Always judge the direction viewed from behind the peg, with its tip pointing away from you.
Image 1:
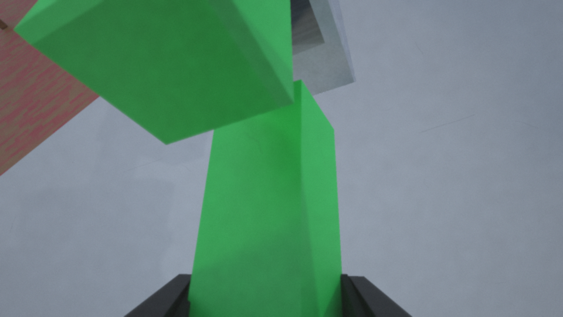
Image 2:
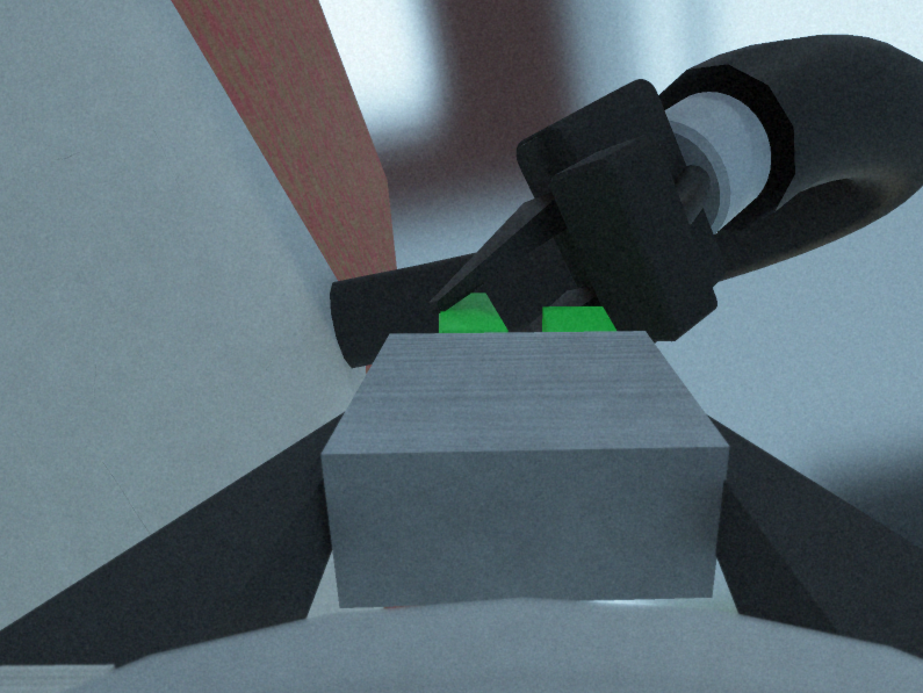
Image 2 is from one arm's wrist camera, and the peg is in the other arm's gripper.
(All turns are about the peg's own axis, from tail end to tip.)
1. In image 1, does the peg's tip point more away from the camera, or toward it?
away
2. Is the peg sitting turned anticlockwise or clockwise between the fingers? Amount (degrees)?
29° anticlockwise
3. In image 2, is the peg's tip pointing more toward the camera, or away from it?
toward
